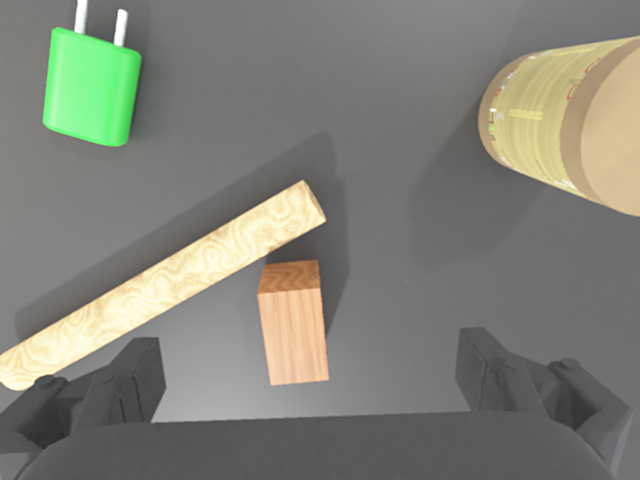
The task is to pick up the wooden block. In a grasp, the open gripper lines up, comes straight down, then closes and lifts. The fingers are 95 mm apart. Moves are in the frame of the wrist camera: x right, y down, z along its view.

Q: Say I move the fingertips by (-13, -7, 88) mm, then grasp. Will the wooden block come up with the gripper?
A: No

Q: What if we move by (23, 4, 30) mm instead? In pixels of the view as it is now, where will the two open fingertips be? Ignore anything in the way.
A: (249, 351) and (490, 344)

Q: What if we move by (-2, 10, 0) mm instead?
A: (157, 394) and (451, 384)

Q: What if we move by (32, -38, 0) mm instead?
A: (261, 243) and (554, 236)

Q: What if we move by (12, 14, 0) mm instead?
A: (200, 407) and (493, 397)

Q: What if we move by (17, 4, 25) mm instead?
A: (230, 354) and (479, 346)

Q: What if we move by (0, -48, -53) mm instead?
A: (64, 196) and (540, 186)
